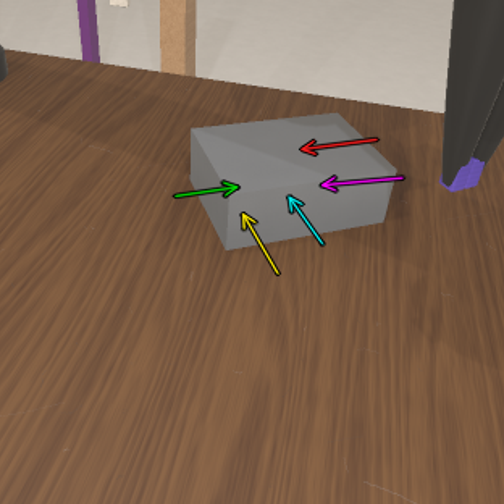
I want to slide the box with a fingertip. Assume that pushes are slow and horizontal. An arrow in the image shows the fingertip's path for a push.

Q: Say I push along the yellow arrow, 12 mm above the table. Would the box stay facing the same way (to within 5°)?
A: No
